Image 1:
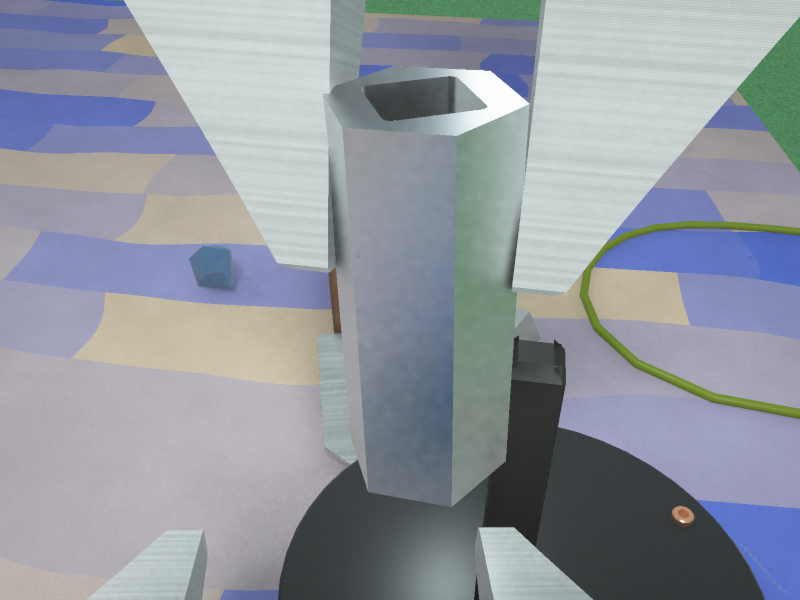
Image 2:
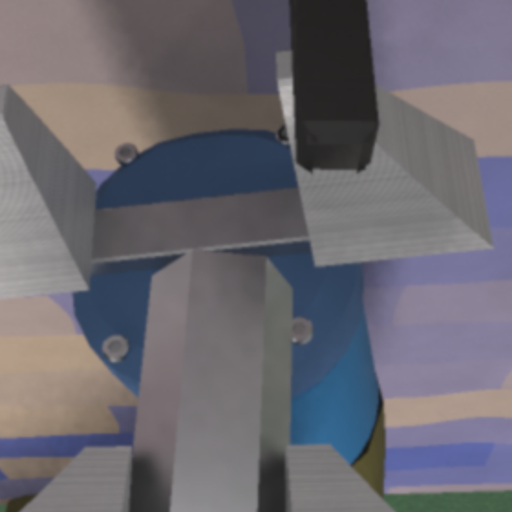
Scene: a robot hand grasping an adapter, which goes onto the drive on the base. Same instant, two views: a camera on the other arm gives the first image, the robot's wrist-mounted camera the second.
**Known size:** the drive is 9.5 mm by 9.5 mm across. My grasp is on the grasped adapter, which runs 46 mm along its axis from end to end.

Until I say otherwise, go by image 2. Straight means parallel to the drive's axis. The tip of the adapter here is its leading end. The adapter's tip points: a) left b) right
b

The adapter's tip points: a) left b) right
b

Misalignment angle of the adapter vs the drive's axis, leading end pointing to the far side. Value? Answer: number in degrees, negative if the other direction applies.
0.4

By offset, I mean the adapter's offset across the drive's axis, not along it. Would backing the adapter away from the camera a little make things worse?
Yes

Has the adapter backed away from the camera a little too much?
Yes

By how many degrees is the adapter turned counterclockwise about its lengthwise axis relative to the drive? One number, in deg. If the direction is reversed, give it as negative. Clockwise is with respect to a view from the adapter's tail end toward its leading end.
24.1
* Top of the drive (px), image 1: (536, 352)
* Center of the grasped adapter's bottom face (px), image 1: (426, 449)
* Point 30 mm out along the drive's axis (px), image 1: (563, 173)
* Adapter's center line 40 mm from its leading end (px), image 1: (422, 152)
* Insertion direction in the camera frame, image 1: [-0.02, 0.82, 0.57]
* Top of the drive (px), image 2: (337, 157)
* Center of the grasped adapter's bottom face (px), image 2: (223, 280)
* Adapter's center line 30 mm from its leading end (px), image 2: (209, 496)
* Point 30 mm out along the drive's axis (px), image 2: (354, 395)
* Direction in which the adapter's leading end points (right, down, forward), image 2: [0.02, -0.83, 0.56]
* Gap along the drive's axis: 3.2 mm
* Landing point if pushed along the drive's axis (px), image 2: (223, 260)
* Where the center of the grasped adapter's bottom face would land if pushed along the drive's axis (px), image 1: (425, 467)
